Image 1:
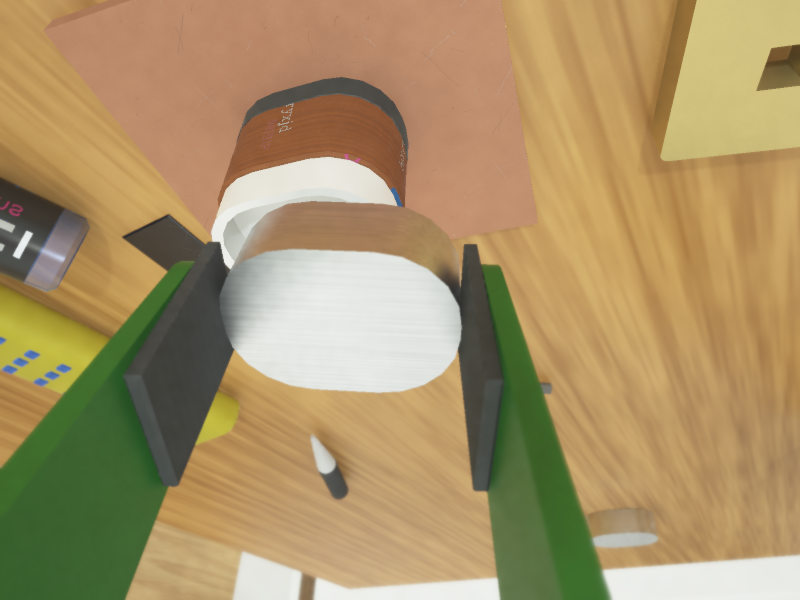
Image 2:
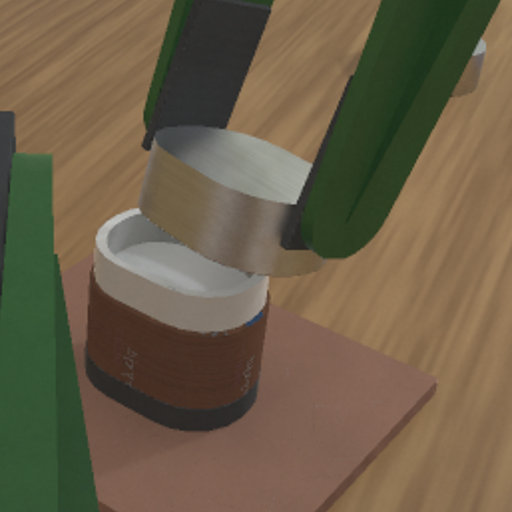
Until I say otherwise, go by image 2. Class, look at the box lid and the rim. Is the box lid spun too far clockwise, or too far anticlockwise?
clockwise
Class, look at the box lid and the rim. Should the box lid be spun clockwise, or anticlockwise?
anticlockwise
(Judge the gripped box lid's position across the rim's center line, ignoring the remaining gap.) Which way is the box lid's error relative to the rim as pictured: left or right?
Right
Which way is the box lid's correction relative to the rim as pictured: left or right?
Left
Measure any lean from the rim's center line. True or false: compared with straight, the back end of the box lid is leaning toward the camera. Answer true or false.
false
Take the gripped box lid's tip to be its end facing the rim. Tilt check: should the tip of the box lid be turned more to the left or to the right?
right
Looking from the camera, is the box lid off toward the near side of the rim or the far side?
Near side
